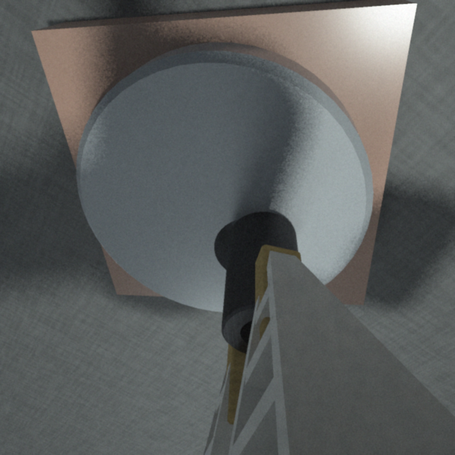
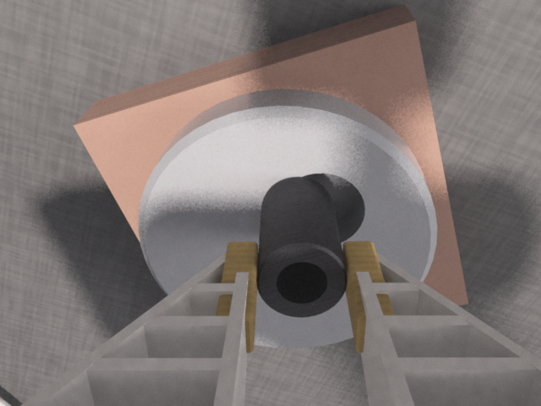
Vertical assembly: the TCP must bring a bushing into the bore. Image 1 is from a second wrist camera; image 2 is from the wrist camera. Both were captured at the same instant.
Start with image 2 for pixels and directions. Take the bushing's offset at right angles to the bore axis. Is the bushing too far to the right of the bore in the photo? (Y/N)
N
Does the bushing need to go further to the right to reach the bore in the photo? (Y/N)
Y
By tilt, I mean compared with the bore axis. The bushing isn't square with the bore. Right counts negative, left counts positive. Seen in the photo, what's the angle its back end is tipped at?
-3°
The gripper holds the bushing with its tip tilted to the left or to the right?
The tip is tilted to the left.
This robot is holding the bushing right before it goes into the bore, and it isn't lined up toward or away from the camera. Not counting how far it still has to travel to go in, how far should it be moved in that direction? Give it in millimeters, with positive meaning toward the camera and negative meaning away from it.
-1 mm
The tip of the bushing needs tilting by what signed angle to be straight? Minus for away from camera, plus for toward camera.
+5°
